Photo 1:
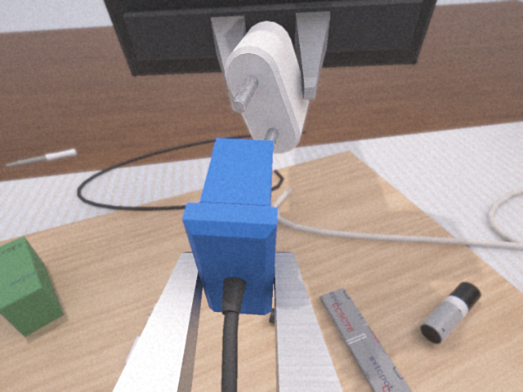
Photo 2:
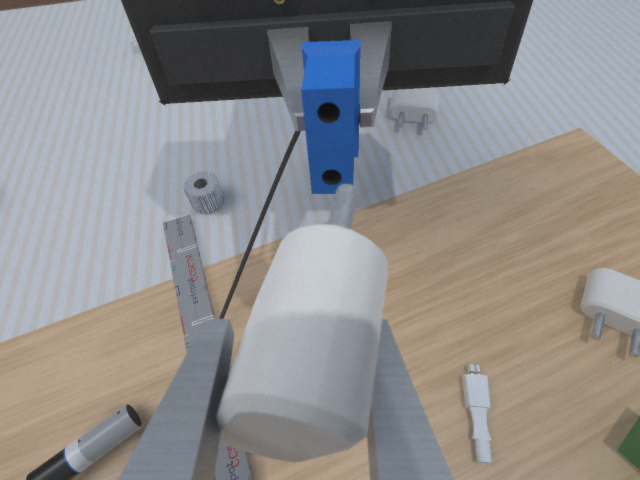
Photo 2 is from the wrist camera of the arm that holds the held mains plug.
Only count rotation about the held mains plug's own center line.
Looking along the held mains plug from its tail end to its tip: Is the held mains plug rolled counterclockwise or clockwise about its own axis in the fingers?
Clockwise
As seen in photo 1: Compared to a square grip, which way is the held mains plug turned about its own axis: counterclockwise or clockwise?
Counterclockwise
